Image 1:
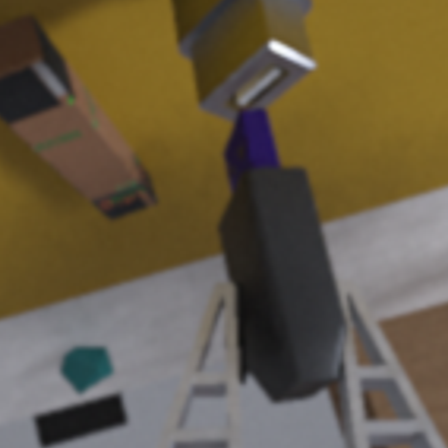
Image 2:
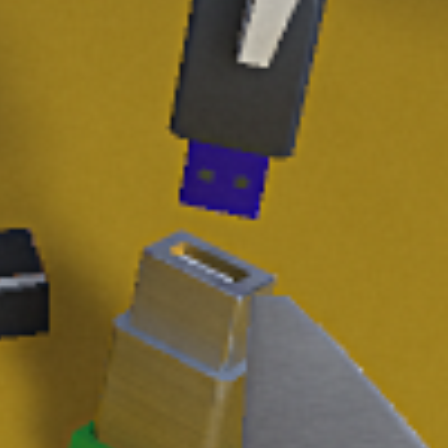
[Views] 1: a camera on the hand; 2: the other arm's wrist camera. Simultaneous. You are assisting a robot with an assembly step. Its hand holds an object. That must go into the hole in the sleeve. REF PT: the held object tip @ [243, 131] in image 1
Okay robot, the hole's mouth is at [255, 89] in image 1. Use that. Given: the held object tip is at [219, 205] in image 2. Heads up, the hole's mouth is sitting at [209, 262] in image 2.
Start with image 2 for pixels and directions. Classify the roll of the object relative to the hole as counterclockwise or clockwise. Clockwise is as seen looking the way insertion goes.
counterclockwise

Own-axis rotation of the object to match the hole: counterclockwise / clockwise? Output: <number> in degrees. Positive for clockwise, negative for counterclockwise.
27

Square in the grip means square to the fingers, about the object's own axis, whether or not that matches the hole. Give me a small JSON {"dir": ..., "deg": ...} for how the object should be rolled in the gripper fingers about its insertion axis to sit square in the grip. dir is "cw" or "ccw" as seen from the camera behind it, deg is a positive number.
{"dir": "ccw", "deg": 13}

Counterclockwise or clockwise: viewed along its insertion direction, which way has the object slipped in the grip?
It has slipped clockwise in the grip.
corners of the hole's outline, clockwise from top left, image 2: [167, 250], [185, 241], [251, 274], [234, 283]
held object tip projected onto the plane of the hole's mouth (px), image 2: [208, 251]

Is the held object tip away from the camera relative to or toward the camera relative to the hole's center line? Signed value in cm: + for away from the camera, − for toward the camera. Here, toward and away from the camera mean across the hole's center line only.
0.3

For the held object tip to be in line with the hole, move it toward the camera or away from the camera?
toward

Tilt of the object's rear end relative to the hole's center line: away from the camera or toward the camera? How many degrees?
3° toward
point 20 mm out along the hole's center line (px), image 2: [236, 141]
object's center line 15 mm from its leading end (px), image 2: [236, 116]
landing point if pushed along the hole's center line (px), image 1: [236, 90]
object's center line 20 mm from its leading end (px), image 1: [269, 244]
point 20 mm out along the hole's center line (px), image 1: [276, 195]
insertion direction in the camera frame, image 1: [-0.14, -0.91, 0.38]

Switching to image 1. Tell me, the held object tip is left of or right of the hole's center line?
left

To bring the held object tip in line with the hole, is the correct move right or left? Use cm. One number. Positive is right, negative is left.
0.3
